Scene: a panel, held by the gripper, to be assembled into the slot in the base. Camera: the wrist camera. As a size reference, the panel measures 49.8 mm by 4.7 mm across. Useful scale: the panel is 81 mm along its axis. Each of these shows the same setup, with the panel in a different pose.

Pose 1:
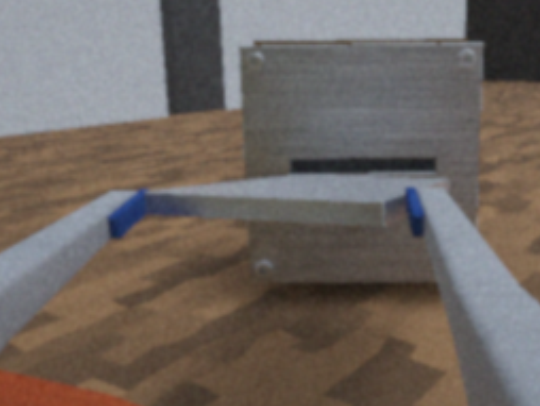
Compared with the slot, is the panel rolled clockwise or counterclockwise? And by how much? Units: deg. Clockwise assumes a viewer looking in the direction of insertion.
0°
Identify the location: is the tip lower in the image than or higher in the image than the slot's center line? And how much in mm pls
2.1 mm lower
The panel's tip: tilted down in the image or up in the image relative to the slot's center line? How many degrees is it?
8° down
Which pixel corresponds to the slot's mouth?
(363, 166)
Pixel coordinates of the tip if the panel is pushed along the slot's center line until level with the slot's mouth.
(369, 172)

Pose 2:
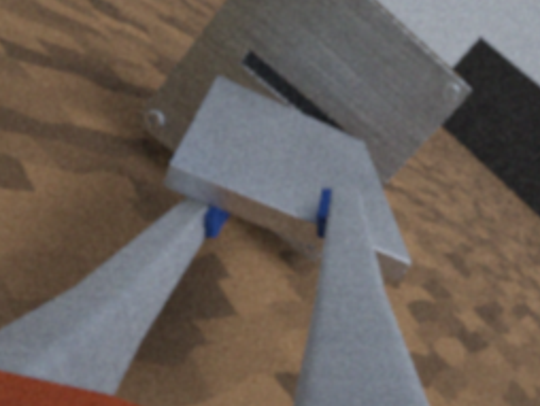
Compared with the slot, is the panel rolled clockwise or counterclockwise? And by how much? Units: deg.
14° counterclockwise
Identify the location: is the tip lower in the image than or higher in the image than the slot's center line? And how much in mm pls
0.7 mm lower
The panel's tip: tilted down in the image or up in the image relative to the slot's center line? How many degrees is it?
5° up
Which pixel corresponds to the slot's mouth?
(303, 105)
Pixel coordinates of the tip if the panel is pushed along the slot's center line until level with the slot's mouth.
(295, 107)
